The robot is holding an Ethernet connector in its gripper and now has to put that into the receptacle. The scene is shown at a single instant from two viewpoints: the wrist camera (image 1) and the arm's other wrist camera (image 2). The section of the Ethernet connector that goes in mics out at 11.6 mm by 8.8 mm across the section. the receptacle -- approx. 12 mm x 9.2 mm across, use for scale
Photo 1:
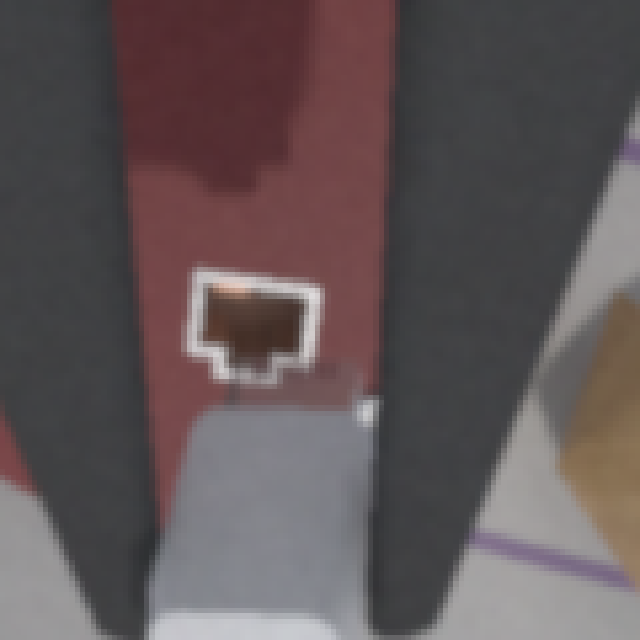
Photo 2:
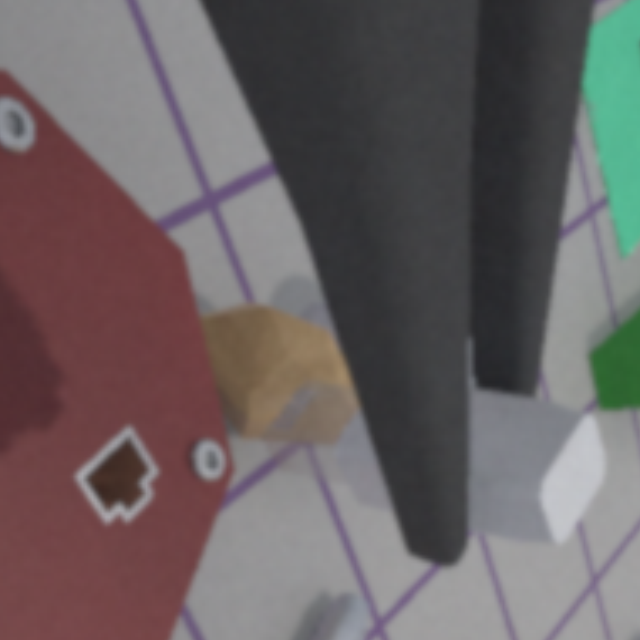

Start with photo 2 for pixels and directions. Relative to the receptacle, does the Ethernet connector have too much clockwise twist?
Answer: No.

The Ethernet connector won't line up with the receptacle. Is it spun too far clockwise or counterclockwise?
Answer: It's spun 9.0° too far counterclockwise.

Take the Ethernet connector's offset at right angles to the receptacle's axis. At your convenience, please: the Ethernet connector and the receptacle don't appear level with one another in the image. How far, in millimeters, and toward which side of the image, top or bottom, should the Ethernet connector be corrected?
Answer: Toward the bottom, 5.9 mm

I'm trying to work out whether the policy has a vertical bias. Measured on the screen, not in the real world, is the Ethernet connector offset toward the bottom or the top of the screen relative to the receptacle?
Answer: Top

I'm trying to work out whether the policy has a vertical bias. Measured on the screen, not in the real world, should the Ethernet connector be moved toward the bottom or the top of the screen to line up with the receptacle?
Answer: Bottom

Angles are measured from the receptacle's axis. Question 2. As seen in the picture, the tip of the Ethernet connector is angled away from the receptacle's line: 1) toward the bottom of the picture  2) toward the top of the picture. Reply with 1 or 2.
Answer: 2

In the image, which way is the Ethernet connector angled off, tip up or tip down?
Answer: Tip up

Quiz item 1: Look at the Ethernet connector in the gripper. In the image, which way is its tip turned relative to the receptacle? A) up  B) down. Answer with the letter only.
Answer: A
